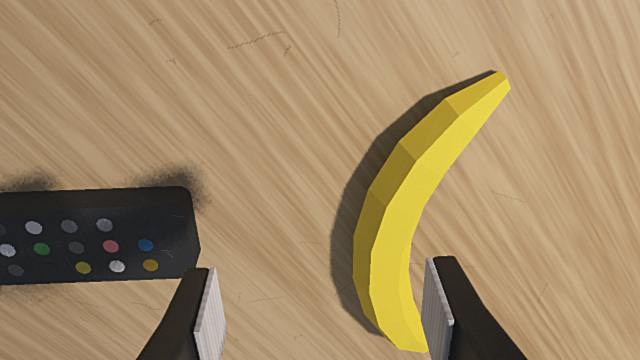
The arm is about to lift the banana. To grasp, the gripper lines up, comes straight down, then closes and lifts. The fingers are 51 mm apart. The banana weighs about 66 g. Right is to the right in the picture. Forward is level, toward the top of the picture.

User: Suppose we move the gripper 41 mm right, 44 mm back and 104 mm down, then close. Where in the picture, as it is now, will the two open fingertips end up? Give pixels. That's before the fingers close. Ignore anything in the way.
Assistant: [347, 214] and [453, 210]

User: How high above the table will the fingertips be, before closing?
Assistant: 6 mm

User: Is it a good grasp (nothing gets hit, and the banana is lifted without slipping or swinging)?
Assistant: Yes.

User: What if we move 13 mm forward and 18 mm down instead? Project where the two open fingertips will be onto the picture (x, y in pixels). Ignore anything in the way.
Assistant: [226, 215] and [414, 206]

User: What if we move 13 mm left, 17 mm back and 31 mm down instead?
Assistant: [199, 272] and [356, 265]
